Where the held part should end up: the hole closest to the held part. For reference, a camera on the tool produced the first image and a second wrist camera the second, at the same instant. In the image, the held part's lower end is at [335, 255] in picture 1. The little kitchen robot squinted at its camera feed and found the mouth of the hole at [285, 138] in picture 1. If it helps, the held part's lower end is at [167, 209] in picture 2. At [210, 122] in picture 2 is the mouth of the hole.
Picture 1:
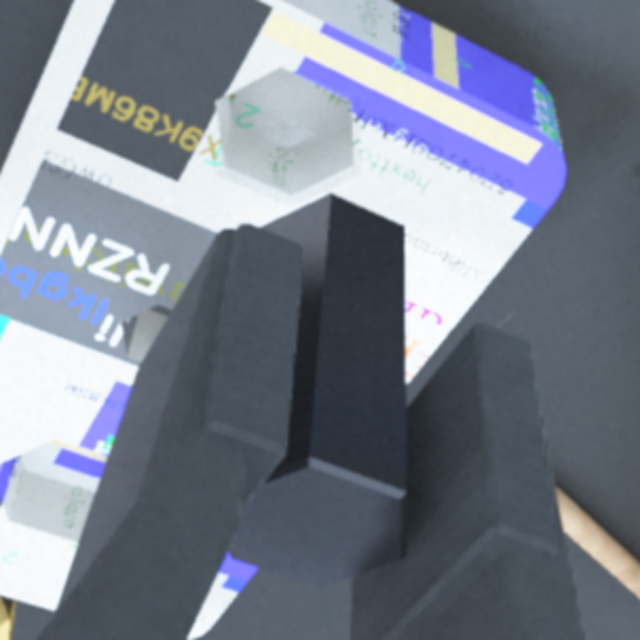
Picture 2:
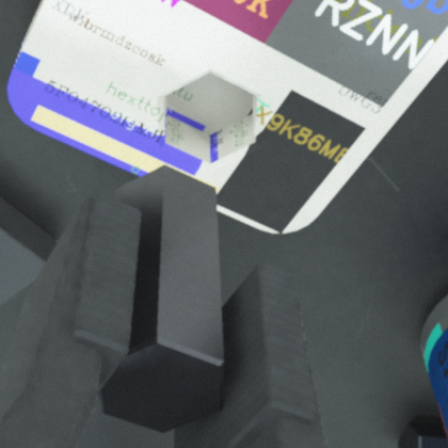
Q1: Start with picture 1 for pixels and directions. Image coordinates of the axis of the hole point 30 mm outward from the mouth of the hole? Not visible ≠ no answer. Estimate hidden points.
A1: [264, 301]

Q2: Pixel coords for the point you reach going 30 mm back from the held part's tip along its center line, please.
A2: [319, 478]

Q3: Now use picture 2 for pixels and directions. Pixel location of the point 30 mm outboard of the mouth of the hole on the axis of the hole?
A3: [213, 230]

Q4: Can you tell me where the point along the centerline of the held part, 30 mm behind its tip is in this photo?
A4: [161, 355]

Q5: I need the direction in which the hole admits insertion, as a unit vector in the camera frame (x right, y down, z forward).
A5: [-0.02, -0.63, 0.78]

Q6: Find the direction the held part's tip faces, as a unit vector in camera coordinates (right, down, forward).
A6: [-0.02, -0.62, 0.79]

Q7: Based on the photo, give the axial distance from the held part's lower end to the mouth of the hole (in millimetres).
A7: 23.7 mm

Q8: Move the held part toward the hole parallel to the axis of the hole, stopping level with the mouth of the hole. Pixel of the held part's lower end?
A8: [170, 127]

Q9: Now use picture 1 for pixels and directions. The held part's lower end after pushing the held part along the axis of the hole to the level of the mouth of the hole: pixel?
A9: [342, 132]

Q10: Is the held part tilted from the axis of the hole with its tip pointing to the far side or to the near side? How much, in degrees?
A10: near side, 1°

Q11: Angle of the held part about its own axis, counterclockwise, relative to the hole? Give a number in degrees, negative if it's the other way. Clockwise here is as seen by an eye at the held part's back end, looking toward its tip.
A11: 0

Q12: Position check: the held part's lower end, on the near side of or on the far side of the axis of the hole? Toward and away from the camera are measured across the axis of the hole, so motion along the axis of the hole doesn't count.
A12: near side

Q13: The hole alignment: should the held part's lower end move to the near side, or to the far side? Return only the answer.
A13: far side

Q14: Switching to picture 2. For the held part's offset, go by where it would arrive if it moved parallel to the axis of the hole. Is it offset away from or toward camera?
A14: Away

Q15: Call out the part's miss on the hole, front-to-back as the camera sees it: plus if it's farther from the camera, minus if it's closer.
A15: +1.1 mm

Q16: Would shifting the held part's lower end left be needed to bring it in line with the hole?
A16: no

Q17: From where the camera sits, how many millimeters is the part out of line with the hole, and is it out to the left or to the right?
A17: 7.0 mm, to the left
